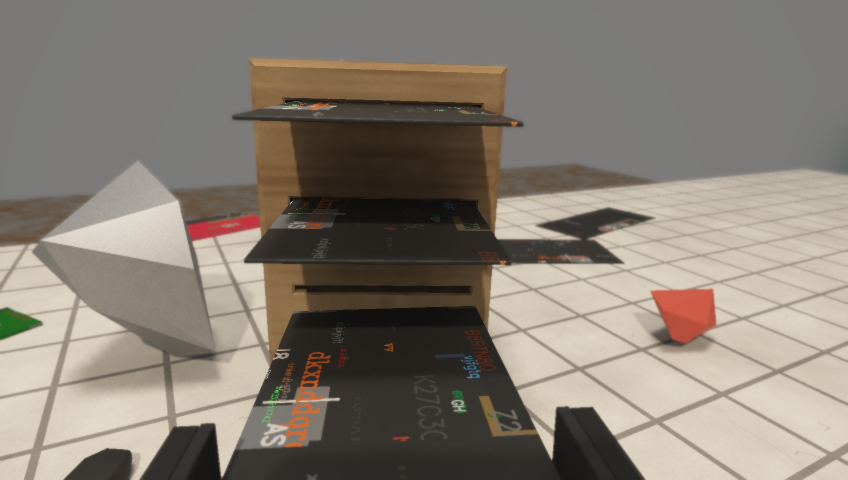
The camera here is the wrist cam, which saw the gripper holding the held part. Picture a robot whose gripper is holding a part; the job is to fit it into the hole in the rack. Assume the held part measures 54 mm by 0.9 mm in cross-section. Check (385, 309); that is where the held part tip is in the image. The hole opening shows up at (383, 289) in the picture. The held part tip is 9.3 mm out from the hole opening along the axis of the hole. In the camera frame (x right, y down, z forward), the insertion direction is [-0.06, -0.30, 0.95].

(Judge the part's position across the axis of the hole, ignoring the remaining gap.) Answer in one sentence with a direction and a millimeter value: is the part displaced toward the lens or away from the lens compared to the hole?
It is displaced 2.4 mm away from the lens.
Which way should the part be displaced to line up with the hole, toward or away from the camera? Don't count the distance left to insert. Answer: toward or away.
toward
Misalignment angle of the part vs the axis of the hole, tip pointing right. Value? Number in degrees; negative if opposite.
-1
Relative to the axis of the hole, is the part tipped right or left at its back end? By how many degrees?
Right, 1 deg
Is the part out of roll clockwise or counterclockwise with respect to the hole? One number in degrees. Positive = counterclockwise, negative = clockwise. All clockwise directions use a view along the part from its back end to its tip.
1
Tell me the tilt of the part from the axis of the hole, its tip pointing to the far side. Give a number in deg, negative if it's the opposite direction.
3
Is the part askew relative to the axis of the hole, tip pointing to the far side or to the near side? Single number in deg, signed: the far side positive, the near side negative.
3
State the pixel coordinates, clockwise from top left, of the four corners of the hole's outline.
(294, 286), (470, 286), (470, 293), (294, 293)
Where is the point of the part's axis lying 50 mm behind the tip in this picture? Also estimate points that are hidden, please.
(388, 401)
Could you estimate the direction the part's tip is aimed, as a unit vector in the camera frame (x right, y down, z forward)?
[-0.09, -0.24, 0.97]
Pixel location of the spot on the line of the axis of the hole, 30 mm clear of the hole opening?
(381, 335)
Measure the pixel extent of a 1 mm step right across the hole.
3.2
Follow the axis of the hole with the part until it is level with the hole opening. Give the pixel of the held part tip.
(386, 297)
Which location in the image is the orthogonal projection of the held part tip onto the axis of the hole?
(383, 302)
